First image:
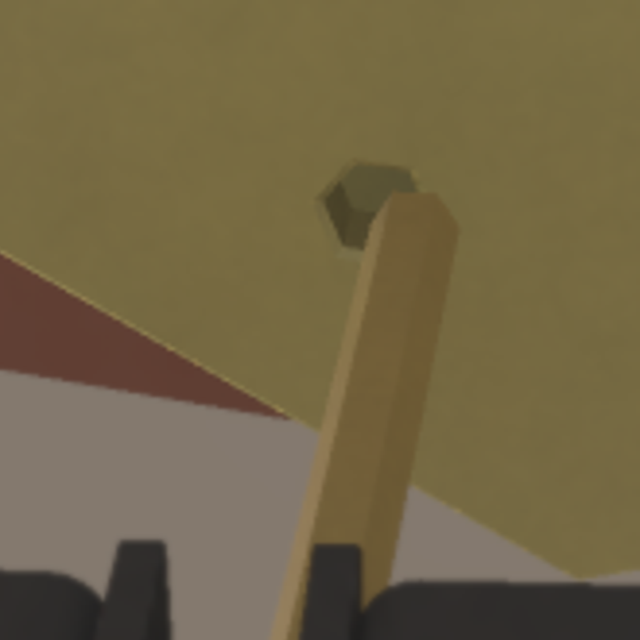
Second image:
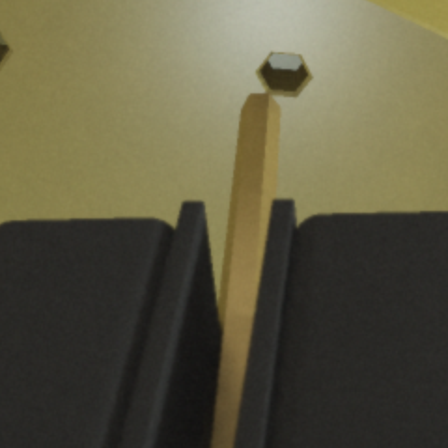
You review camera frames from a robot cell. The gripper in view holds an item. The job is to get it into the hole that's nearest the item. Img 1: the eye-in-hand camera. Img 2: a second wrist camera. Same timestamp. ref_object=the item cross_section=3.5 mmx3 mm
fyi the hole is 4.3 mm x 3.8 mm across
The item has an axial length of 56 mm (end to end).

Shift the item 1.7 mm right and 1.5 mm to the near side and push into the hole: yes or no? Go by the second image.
No. Tilt the item's back end 8° to the far side, pivoting on its tip. Roll it 9° clockwise, as seen from its back end. Then make that move, and push it straight in.
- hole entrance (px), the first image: (375, 213)
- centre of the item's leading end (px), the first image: (416, 222)
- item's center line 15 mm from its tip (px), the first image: (366, 449)
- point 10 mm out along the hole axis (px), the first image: (349, 323)
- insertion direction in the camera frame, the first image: [0.11, -0.45, 0.89]
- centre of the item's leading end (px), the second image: (260, 108)
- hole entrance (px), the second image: (284, 74)
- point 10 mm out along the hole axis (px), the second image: (278, 138)
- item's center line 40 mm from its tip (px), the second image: (237, 387)
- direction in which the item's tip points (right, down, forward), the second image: [0.02, -0.42, 0.91]
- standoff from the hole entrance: 3.4 mm
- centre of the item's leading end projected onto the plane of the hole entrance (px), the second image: (263, 87)
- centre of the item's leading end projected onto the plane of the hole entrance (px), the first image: (423, 187)
